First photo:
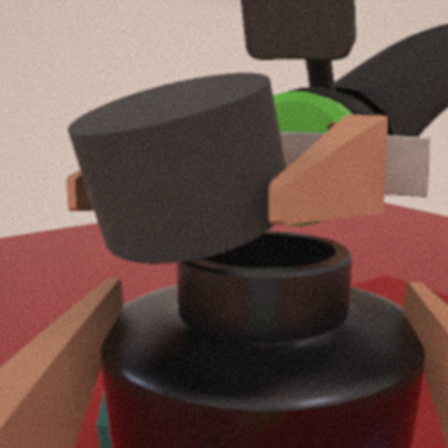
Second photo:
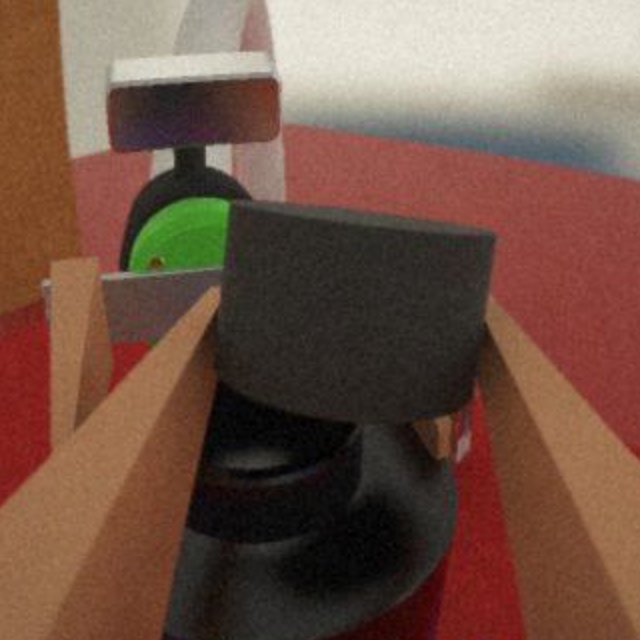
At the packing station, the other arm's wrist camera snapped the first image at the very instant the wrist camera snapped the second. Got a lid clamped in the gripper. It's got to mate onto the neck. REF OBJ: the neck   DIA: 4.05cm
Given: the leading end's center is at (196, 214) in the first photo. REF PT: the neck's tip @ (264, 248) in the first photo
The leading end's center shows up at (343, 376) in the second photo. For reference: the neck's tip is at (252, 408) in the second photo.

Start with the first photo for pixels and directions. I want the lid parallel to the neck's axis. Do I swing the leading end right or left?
left
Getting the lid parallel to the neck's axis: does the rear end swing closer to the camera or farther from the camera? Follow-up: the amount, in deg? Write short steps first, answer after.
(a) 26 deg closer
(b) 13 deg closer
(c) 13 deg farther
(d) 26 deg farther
If it were straight, the lid would be seen about 80° from end-on
It's seen about 67° from end-on
Its rear end leans 80 - 67 = 13° closer to the camera, so its leading end points farther from the camera
Answer: c
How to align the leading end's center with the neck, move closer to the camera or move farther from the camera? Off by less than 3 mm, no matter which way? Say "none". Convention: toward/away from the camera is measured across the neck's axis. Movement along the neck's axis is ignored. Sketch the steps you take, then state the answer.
The first photo: leading end at (196, 214), neck at (264, 248)
The second photo: leading end at (343, 376), neck at (252, 408)
Let g be the gap along the axis, d the offset away from the first photo's camera, and s the offset to the right in the first photo
s ≈ -15.7 mm
In the first photo it looks 8.0 mm out along the axis: 0.97 g + 0.24 d + 0.02 s = 8.0
In the second photo it looks 4.3 mm out along the axis: 0.8 g - 0.59 d - 0.11 s = 4.3
Solving: g = 7.2 mm, d = 5.4 mm
Answer: closer
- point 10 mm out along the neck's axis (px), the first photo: (264, 205)
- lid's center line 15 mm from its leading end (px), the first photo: (181, 155)
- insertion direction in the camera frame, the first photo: [-0.01, 0.97, 0.23]
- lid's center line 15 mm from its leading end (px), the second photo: (353, 293)
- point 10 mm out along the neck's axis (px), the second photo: (248, 362)
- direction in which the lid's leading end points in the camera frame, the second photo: [-0.12, 0.99, 0.08]
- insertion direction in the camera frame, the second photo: [-0.01, 0.93, 0.37]
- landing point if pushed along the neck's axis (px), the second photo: (343, 408)
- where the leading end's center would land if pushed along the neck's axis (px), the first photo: (197, 243)
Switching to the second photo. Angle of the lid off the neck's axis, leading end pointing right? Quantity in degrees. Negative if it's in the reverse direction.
-8
